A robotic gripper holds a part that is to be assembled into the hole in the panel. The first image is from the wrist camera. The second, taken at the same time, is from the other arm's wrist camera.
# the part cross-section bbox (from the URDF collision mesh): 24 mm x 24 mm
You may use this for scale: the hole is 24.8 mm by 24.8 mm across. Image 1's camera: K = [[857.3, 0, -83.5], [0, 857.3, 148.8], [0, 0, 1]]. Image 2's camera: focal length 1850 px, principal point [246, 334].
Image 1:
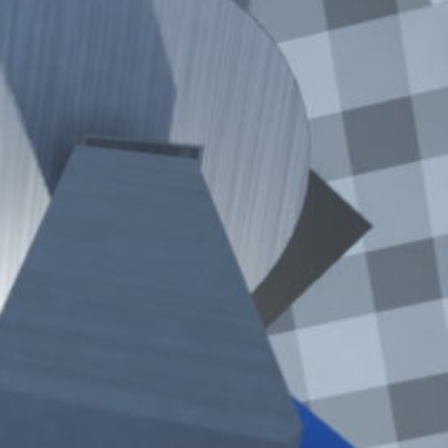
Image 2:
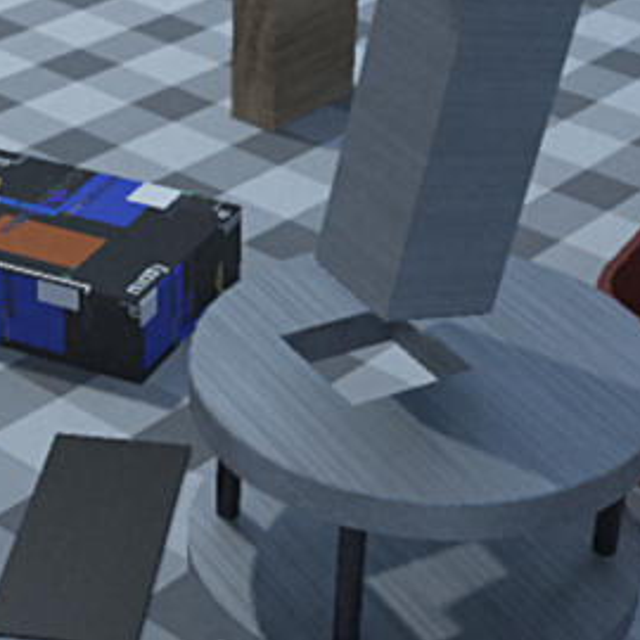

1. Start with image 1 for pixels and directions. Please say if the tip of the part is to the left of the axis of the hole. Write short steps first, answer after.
Tip at [127, 207], hole at [136, 197]
Gap along the axis ≈ 12.4 mm
Pushed straight in, it lands at [116, 193]
Its miss has a component of 19.7 px to the left
Scale that way ≈ 4.57 px/mm
Offset = 19.7 / 4.57 = 4.3 mm
Answer: Yes

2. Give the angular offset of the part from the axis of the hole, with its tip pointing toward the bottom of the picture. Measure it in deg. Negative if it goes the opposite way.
+1

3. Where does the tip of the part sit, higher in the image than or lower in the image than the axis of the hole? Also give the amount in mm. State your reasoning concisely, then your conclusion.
Tip at [127, 207], hole at [136, 197]
Gap along the axis ≈ 12.4 mm
Pushed straight in, it lands at [116, 193]
Its miss has a component of 4.1 px toward the top of the picture
Scale that way ≈ 4.4 px/mm
Offset = 4.1 / 4.4 = 0.9 mm
Answer: Higher, 0.9 mm

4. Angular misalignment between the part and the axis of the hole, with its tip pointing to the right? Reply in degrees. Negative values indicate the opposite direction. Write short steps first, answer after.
Tip at [127, 207]
50 mm back along its center line: [124, 281]
If it were straight, that would be at [193, 292]
The difference has a component of 67.6 px to the left
At about 6.73 px/mm, that's 67.6 / 6.73 = 10.0 mm
Its back end leans asin(10.0 / 50) = 12° that way, so its tip points to the right
Answer: +12

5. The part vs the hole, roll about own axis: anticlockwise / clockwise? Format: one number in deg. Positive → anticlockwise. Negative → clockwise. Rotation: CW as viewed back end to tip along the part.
0
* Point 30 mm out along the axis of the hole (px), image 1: [169, 236]
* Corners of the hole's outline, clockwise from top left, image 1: [86, 137], [200, 147], [184, 256], [73, 246]
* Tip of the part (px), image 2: [400, 290]
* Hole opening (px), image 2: [375, 352]
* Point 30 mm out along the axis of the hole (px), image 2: [384, 209]
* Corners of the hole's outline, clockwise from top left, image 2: [283, 337], [394, 306], [468, 367], [353, 402]
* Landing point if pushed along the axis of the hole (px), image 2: [396, 348]

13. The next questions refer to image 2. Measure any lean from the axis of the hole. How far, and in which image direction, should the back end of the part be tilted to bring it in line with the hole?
10° to the left

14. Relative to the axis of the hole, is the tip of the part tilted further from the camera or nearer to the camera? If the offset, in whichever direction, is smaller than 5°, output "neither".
Nearer

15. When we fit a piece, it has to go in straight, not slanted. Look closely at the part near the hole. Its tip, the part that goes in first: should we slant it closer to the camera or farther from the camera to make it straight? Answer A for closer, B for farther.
B
